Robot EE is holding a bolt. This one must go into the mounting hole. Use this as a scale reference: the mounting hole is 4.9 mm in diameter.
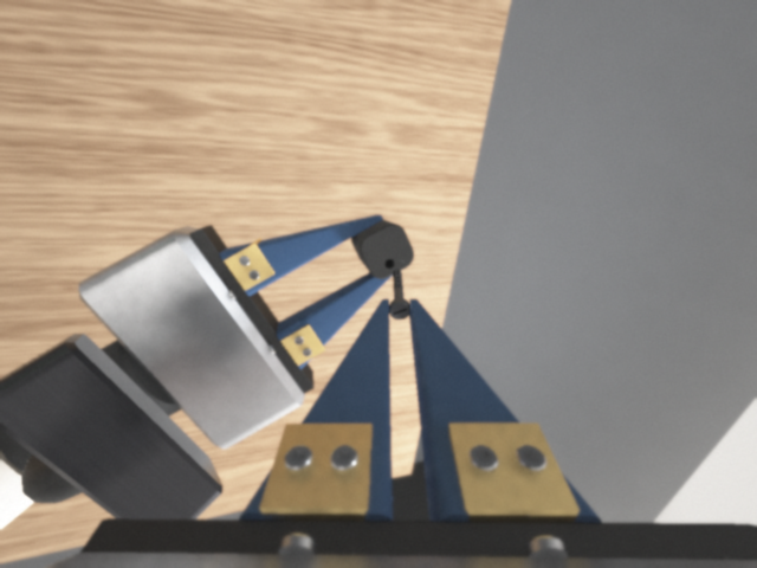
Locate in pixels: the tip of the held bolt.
[397, 272]
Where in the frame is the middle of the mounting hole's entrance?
[389, 263]
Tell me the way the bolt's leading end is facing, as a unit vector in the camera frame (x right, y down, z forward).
[0.03, -0.49, 0.87]
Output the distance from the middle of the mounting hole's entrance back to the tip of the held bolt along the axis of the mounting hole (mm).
19.1 mm
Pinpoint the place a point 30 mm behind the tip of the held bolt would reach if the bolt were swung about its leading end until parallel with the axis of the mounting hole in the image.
[418, 292]
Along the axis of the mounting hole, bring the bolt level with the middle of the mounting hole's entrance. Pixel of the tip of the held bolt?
[387, 264]
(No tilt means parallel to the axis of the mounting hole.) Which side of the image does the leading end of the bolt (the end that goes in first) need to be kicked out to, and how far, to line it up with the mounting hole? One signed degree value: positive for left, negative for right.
12.0°
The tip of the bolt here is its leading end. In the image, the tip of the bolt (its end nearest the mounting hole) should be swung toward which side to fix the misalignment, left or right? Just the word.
left
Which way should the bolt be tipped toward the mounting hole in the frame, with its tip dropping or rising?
dropping
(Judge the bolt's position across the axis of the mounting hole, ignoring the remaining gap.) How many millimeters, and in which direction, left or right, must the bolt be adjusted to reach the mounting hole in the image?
1.1 mm, right
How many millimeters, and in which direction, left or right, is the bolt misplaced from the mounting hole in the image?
1.1 mm, left
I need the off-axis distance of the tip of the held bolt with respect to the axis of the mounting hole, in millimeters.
1.1 mm
